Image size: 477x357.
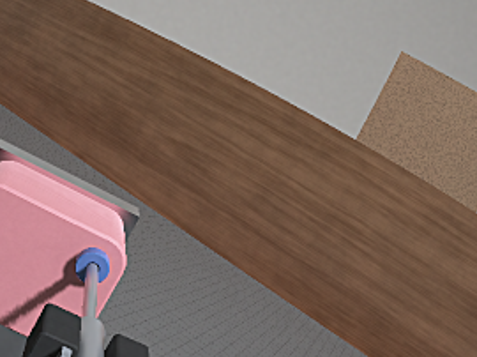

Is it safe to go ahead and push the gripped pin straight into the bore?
Yes. It's lined up and straight, so guide it straight in.
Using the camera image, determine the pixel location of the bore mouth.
(92, 268)
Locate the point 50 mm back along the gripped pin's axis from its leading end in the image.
(87, 342)
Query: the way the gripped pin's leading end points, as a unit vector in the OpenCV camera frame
[0.00, -0.22, 0.97]
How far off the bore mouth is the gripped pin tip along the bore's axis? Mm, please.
0.2 mm
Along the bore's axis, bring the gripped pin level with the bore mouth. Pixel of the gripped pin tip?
(92, 268)
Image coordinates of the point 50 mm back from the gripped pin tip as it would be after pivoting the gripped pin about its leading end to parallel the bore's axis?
(87, 342)
